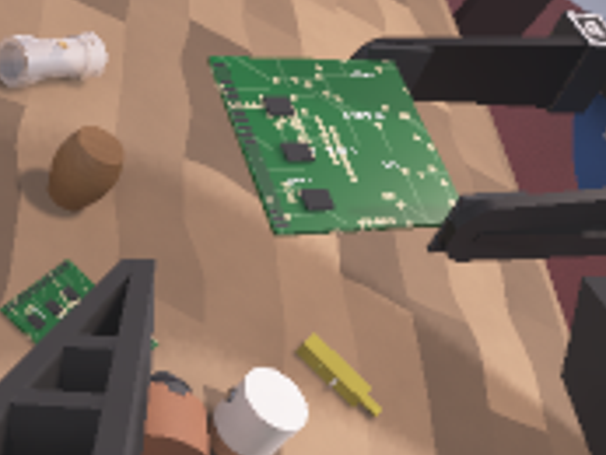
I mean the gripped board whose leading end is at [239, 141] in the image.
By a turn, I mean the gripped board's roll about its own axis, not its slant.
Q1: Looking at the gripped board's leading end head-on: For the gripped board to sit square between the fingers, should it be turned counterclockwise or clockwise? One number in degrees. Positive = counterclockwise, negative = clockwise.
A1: 7
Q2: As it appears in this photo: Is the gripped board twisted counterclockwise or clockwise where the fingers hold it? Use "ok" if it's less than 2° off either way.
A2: Clockwise
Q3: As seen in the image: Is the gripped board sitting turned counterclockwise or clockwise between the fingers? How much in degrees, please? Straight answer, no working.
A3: Clockwise, 7°
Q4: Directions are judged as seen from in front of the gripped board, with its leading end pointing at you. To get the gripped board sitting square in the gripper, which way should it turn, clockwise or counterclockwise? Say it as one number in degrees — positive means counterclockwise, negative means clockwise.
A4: 7
